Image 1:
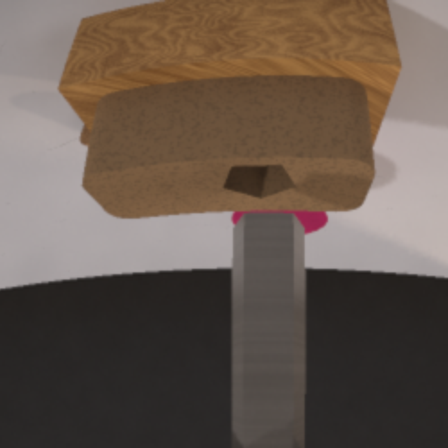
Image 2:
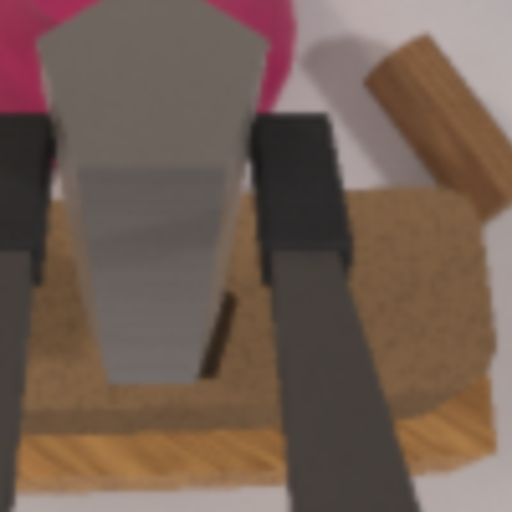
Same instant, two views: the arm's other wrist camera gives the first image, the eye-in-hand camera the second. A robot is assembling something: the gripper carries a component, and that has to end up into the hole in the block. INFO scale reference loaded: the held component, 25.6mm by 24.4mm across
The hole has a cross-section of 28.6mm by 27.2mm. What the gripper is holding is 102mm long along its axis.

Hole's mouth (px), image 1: x=258, y=181
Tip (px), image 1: x=268, y=223
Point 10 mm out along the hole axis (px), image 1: x=258, y=204
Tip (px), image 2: x=151, y=327
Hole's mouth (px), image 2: x=170, y=321
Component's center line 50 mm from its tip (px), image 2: x=152, y=237
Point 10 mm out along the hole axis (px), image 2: x=171, y=310
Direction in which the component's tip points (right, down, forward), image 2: [0.00, 0.48, 0.88]
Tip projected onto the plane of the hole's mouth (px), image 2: x=151, y=349
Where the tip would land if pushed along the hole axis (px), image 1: x=269, y=174
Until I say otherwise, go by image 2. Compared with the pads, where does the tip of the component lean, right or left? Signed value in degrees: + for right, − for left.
0.0
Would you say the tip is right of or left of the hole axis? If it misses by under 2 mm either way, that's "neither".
Left
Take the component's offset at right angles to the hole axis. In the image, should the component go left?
No
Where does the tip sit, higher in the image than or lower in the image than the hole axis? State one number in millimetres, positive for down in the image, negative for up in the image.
5.7
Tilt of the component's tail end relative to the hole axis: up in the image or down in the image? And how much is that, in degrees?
Up, 3.0°
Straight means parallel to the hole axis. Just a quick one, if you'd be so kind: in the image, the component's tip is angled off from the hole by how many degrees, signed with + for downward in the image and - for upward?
+3.0°
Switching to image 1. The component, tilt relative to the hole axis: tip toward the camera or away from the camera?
Toward
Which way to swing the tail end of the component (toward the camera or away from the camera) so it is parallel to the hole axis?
Toward
